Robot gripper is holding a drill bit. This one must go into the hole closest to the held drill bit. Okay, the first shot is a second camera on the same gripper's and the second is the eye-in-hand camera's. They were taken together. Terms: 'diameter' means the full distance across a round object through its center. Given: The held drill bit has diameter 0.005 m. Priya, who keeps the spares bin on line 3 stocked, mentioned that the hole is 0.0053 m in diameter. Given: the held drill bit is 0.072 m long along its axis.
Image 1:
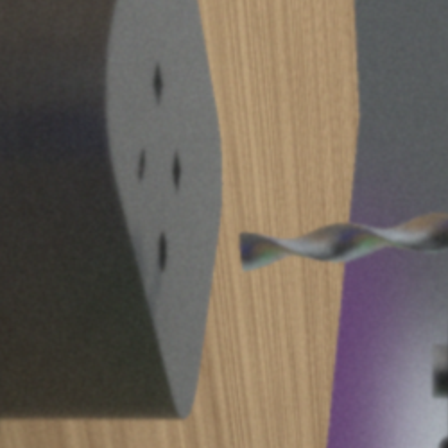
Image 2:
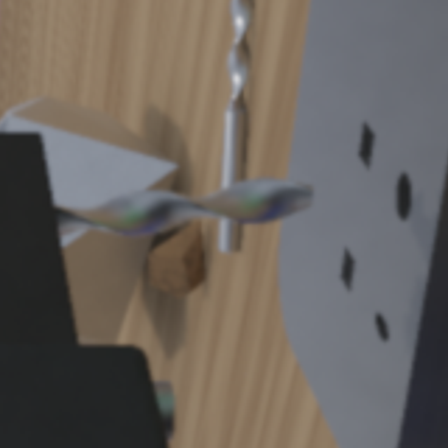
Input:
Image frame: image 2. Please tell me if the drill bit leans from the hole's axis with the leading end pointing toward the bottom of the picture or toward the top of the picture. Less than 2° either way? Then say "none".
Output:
up
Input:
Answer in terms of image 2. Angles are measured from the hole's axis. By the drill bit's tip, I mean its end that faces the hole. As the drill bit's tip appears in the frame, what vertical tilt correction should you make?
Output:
Tip tilted down
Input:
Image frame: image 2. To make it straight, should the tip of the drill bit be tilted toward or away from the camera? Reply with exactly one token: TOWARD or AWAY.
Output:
AWAY
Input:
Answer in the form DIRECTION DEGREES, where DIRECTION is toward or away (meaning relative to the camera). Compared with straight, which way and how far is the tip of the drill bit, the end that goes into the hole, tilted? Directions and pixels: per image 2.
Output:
toward 4
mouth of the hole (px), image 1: [162, 251]
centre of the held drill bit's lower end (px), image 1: [241, 251]
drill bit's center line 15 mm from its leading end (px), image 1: [357, 240]
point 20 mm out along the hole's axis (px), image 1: [318, 251]
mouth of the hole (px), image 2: [403, 196]
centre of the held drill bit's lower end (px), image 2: [309, 196]
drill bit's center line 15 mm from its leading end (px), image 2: [168, 210]
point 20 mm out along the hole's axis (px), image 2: [217, 196]
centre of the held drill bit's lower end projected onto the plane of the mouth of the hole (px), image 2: [403, 196]
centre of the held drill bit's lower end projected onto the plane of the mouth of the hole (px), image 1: [162, 251]
